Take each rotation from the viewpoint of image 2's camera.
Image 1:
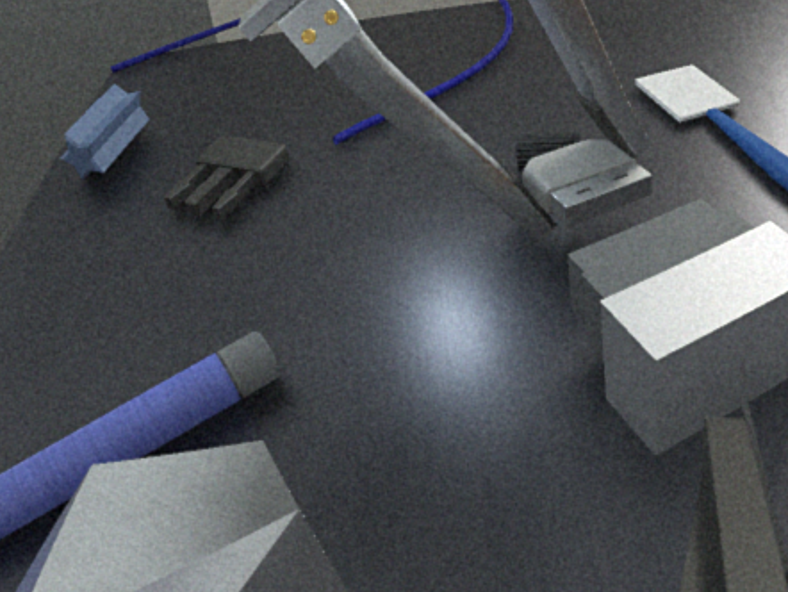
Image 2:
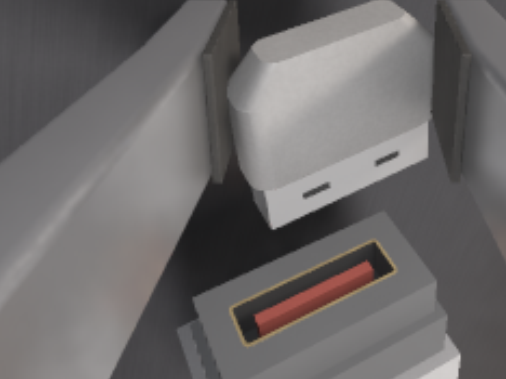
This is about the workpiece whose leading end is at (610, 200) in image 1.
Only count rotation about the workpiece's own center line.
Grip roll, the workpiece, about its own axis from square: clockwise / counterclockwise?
Counterclockwise
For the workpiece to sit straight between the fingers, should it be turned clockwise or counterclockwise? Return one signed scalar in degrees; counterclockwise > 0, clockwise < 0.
-29
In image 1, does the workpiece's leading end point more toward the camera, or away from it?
Toward
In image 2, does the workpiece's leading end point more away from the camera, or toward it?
Away
